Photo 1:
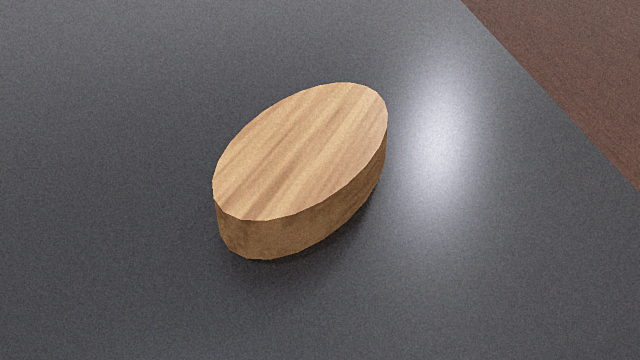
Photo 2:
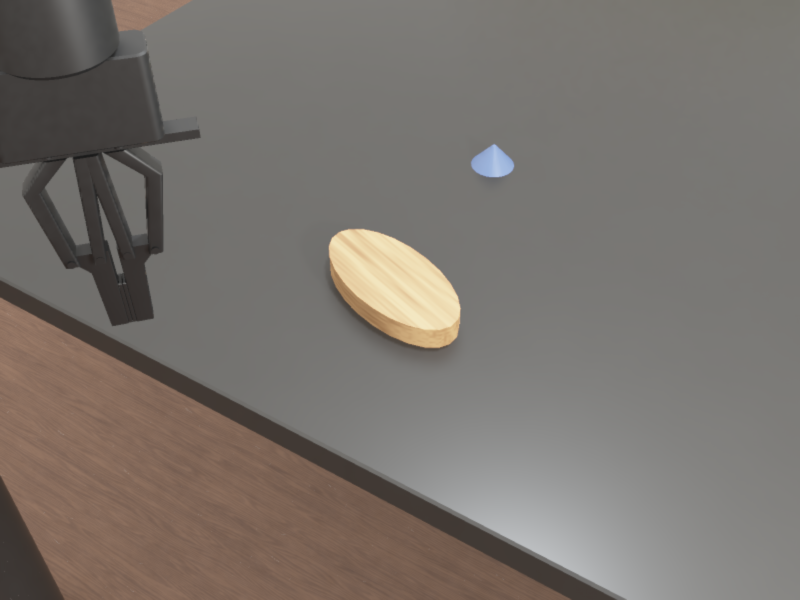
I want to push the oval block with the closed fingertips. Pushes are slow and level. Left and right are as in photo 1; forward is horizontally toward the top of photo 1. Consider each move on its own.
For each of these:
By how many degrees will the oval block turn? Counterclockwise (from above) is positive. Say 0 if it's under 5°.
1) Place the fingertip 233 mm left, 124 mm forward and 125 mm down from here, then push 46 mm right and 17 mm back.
-23
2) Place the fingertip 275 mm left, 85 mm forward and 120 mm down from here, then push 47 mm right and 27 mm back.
0
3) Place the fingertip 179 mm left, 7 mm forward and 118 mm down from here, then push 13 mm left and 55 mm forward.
17
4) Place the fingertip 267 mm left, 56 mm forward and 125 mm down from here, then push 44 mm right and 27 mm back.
33
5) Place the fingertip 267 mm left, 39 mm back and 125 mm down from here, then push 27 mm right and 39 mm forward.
0
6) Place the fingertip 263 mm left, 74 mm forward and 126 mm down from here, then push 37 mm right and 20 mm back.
0
